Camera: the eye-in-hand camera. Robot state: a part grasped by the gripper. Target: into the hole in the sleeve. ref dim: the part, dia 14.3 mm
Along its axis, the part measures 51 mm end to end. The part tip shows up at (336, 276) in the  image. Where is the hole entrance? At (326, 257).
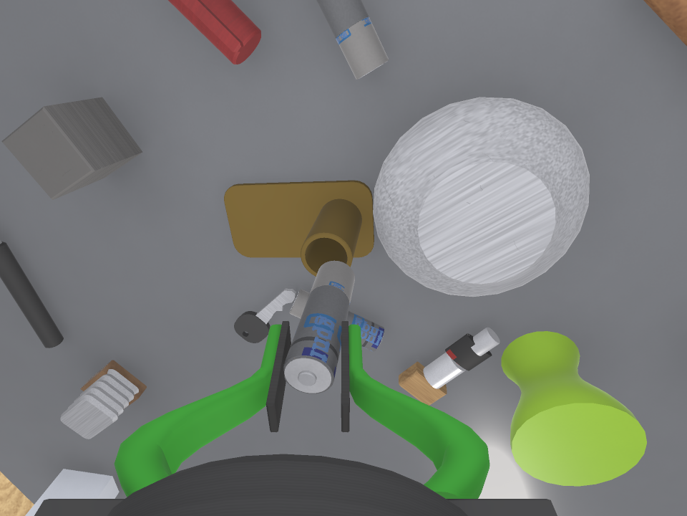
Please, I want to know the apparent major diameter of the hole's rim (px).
43 px

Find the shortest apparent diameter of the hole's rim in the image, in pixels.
37 px

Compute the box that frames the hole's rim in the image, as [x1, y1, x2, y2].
[305, 237, 347, 275]

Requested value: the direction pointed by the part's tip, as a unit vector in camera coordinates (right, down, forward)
[0.14, -0.50, 0.86]

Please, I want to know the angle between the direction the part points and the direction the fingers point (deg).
8°

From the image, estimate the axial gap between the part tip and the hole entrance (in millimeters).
8.1 mm

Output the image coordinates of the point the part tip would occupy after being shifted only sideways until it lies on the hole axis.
(322, 267)

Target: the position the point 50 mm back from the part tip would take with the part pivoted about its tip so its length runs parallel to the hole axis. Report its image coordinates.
(307, 370)

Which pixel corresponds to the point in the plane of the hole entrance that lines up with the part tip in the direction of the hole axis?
(339, 266)

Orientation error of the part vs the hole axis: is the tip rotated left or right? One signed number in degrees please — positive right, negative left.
-1

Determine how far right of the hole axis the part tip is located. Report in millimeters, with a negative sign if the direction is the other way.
6.1

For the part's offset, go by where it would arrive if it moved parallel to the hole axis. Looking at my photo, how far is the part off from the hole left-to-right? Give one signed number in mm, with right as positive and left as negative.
+6.1 mm

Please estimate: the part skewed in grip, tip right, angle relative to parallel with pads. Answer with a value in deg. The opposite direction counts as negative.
8

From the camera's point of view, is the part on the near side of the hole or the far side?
The far side.

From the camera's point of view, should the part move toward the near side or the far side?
Toward the near side.

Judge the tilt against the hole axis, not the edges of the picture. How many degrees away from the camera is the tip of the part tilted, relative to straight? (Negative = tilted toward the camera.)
-2°

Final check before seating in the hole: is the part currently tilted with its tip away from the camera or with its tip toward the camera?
It is tilted with its tip 2° toward the camera.
